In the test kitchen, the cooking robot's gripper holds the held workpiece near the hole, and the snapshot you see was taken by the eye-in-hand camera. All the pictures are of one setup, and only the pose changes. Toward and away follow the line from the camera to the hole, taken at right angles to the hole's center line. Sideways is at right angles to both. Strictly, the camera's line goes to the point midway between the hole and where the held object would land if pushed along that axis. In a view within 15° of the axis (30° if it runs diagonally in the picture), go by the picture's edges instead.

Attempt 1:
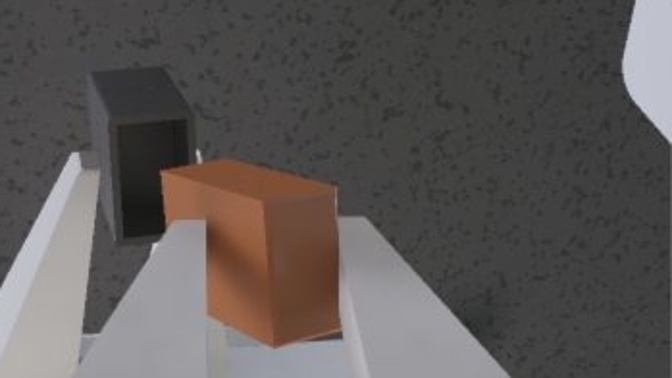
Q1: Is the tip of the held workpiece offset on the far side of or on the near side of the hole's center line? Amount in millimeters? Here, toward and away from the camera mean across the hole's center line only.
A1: near side, 1.2 mm
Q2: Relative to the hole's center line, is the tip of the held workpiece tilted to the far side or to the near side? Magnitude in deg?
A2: far side, 2°
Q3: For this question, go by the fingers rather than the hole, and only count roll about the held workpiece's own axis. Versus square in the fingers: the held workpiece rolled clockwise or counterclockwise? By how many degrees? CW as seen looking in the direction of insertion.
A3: counterclockwise, 4°
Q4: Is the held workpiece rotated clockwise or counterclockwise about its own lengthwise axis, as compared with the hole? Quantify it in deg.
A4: 0°
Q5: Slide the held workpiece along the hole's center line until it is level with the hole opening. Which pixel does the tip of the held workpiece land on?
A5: (165, 166)
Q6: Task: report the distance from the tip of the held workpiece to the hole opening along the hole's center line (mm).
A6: 26.7 mm

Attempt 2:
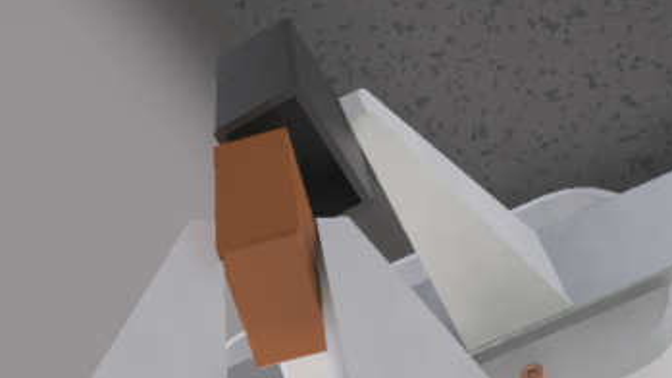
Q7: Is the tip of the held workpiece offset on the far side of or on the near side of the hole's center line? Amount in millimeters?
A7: far side, 2.5 mm
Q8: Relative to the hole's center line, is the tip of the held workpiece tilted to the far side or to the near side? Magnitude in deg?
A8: near side, 1°
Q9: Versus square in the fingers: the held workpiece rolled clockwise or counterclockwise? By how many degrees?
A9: counterclockwise, 16°
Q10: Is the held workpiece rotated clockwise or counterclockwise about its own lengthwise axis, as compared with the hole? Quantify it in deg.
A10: clockwise, 15°
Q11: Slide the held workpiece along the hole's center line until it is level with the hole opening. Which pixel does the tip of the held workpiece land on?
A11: (267, 188)
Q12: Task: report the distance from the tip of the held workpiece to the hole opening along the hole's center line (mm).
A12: 1.1 mm

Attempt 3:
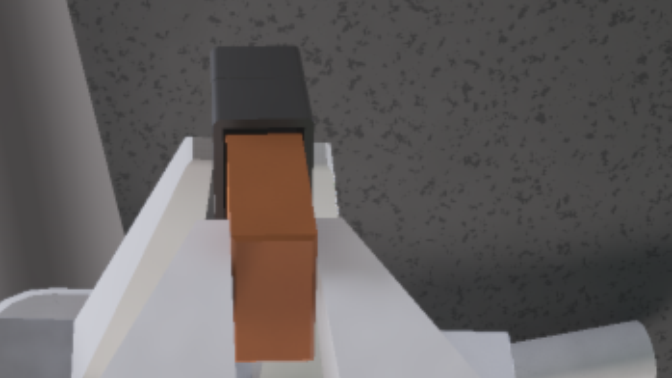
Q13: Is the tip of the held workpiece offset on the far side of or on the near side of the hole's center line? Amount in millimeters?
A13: near side, 0.1 mm
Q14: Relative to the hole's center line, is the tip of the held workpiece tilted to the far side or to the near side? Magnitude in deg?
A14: 0°
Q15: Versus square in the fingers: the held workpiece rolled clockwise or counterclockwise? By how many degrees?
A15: 0°
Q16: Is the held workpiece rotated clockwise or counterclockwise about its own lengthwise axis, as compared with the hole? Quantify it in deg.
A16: 0°
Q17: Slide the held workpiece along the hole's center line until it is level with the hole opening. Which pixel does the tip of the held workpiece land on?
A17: (263, 189)
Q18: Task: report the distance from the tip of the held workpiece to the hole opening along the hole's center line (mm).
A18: 0.6 mm

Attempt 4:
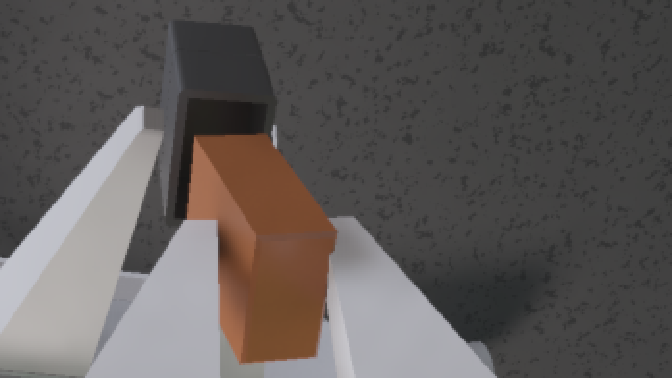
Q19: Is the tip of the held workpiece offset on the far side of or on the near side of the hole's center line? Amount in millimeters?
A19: far side, 1.9 mm
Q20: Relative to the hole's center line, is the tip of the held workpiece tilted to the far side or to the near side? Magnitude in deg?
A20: near side, 2°
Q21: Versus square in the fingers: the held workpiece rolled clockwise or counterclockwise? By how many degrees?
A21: clockwise, 7°
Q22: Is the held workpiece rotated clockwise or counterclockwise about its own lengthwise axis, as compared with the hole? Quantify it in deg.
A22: counterclockwise, 1°
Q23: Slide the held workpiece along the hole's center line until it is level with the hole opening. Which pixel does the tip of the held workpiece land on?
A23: (219, 174)
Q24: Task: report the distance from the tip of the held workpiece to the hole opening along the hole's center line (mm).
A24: 5.7 mm

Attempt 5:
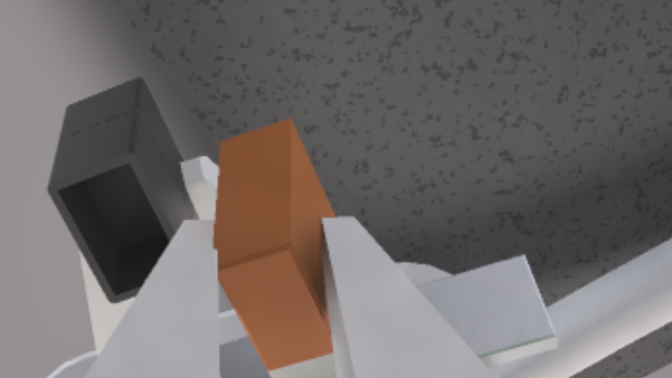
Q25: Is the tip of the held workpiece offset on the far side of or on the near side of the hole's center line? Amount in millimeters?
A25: near side, 9.4 mm
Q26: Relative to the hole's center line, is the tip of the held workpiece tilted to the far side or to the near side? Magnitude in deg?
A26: near side, 7°
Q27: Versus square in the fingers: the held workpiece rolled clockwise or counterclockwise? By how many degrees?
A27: counterclockwise, 22°
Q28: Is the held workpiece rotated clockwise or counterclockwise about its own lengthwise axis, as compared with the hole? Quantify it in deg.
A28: 0°
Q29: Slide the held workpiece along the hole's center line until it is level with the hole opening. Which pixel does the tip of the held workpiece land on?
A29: (279, 174)
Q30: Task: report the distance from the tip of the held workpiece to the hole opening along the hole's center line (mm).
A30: 1.4 mm

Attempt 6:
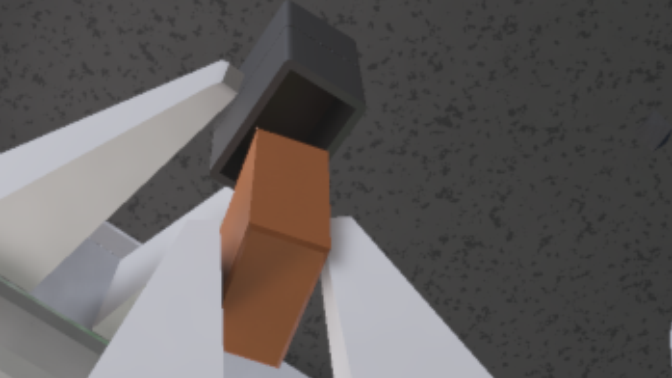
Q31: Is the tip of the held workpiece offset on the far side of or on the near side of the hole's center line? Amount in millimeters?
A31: far side, 4.1 mm
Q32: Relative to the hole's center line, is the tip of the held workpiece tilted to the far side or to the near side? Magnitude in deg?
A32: 0°
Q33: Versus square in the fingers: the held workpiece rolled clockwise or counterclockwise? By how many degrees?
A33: clockwise, 19°
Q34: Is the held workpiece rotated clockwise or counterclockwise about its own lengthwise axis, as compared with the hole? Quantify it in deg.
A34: counterclockwise, 13°
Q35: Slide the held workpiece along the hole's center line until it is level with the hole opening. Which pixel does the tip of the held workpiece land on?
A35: (271, 166)
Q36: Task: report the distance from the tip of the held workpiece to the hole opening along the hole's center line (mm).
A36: 9.2 mm

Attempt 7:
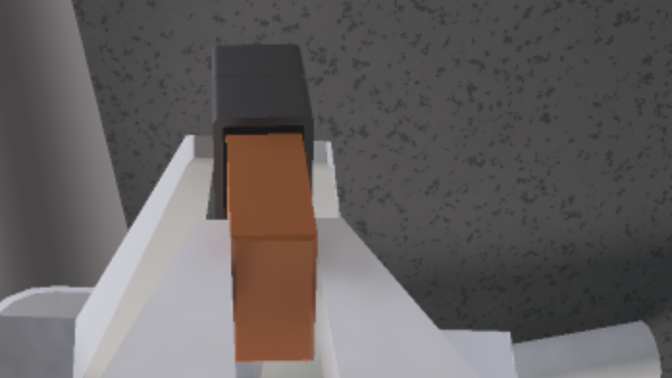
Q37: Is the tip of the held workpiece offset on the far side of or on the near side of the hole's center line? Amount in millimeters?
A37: 0.0 mm
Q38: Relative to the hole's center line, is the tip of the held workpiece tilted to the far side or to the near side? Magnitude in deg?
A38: 0°
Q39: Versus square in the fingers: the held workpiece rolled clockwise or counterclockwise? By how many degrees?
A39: 0°
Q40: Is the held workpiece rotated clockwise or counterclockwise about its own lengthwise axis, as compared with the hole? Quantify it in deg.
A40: 0°
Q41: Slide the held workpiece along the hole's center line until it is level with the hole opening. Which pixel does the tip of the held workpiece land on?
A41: (263, 188)
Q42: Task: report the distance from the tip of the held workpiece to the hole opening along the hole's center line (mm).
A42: 1.1 mm

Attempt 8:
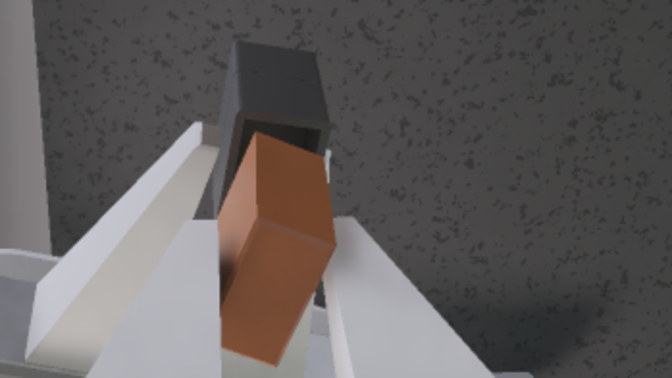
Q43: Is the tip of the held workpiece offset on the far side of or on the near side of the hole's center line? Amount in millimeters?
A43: near side, 2.0 mm
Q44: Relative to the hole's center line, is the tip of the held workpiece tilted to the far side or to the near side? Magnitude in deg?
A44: far side, 4°
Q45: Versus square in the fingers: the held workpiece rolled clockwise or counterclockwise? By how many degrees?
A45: clockwise, 23°
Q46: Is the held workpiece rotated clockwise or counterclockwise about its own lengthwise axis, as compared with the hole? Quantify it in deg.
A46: clockwise, 13°
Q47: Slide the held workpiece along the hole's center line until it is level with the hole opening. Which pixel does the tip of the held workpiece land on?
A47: (261, 172)
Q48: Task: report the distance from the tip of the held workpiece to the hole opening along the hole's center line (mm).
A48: 8.3 mm
